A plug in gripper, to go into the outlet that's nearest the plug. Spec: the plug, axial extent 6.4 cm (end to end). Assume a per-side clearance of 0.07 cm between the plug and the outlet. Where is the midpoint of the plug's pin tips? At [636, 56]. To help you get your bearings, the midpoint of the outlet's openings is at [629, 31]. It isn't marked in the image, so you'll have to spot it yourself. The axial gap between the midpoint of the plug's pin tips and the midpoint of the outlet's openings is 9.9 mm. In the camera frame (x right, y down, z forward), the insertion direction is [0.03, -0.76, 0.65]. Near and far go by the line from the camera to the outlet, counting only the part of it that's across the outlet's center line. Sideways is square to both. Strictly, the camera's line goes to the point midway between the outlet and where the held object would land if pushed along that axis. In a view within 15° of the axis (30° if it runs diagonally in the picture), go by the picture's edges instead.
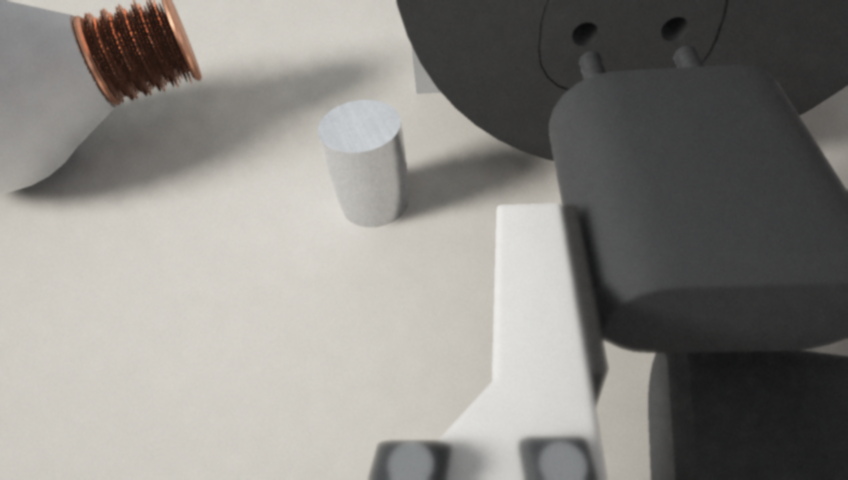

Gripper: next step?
It's lined up and straight, so guide it straight in.
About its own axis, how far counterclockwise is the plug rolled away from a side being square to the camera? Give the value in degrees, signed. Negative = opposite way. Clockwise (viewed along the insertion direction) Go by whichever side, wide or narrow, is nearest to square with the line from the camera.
-27
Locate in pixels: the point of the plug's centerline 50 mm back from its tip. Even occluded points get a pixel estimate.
[707, 239]
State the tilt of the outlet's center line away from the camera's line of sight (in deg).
34°
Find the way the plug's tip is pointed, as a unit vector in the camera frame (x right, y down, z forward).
[0.02, -0.76, 0.65]
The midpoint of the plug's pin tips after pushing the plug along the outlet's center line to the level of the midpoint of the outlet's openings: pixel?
[627, 31]
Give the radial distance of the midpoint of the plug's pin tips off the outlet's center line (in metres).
0.0006 m
